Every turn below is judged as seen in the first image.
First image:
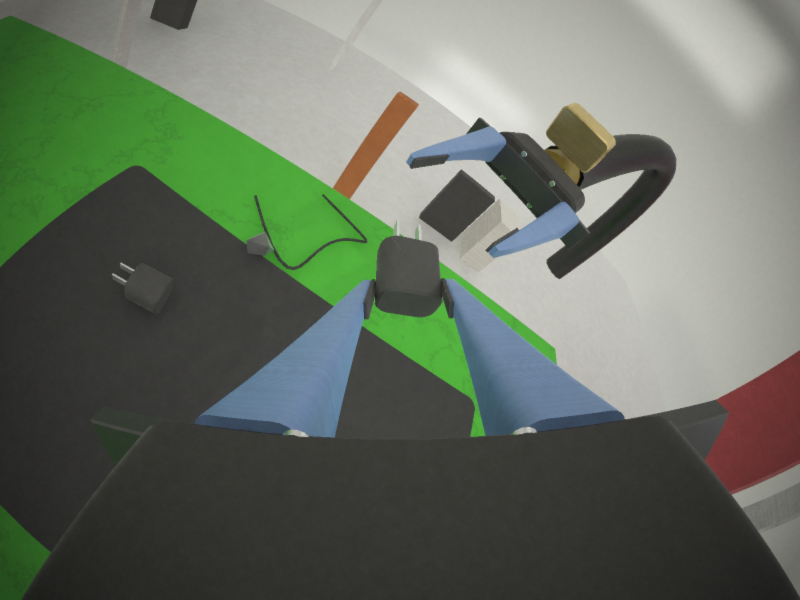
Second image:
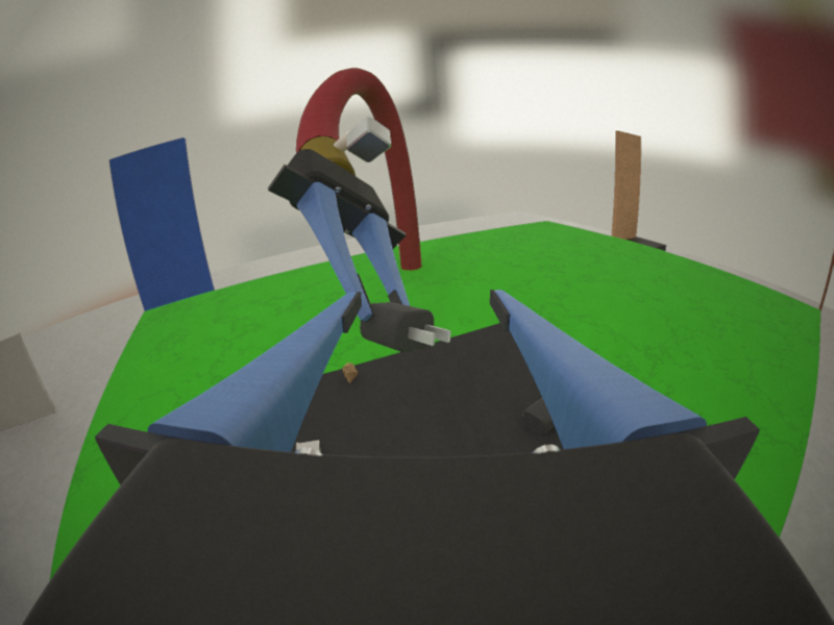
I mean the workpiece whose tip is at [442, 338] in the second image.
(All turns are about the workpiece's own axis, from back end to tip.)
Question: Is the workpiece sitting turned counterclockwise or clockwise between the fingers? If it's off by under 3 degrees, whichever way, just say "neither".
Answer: Clockwise

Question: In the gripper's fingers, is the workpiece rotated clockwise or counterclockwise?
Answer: Clockwise
